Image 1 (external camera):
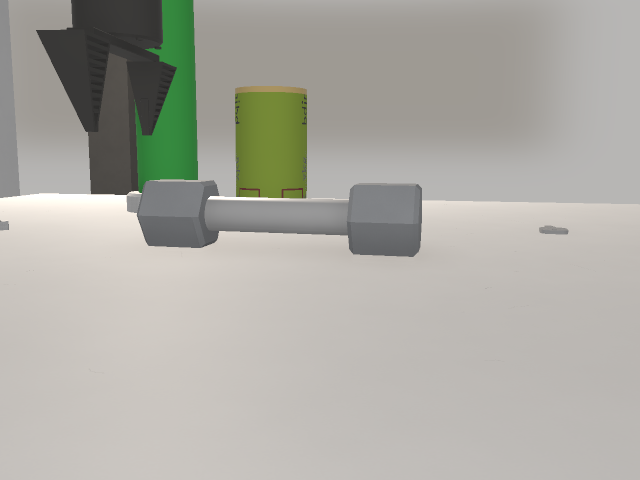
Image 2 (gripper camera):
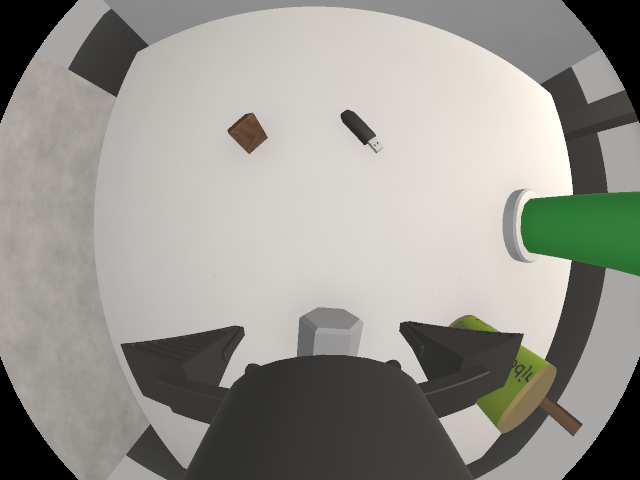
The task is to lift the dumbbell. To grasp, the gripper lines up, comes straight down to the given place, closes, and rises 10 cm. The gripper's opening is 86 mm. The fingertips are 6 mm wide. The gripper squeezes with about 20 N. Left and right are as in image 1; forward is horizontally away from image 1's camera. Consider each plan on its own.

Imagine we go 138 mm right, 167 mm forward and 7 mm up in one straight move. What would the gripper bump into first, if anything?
The can

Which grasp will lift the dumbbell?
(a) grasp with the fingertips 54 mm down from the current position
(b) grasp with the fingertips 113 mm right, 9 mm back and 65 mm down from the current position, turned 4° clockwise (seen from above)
(b)

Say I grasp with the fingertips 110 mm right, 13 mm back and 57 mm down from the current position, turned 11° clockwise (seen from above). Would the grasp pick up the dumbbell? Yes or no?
Yes

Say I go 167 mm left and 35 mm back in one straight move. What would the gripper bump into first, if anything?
Nothing

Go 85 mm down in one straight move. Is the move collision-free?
No
